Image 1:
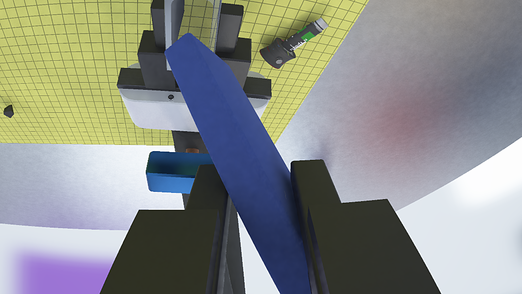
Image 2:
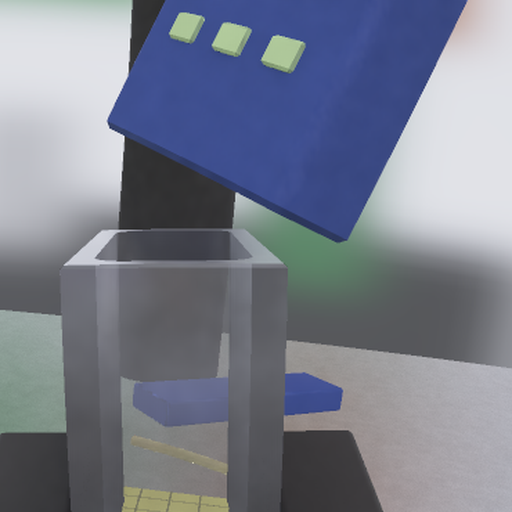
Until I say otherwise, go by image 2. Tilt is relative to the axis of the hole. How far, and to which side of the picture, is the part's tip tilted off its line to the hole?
26° to the left
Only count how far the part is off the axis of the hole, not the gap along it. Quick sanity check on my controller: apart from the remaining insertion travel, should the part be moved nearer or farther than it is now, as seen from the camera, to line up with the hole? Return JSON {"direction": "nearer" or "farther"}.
{"direction": "farther"}
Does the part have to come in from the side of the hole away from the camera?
No
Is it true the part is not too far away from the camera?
Yes
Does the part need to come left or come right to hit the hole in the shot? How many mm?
Left, 5 mm
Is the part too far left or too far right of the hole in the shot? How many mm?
Right, 5 mm
